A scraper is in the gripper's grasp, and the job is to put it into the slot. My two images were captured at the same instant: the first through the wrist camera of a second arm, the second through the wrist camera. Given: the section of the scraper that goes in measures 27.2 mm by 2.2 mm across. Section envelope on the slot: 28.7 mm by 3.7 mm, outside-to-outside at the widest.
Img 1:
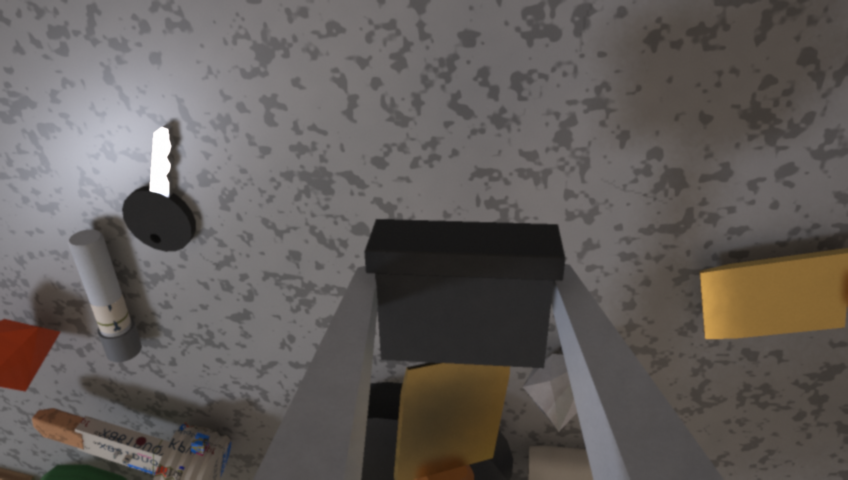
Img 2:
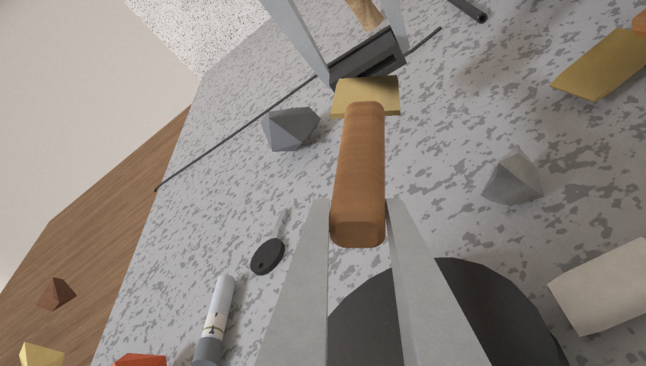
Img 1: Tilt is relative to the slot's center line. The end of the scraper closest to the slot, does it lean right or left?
It leans right.
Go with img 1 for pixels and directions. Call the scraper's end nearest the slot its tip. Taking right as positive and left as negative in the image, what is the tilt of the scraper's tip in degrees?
6°
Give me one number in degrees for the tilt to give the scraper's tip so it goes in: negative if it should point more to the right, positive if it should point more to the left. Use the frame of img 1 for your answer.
+6°
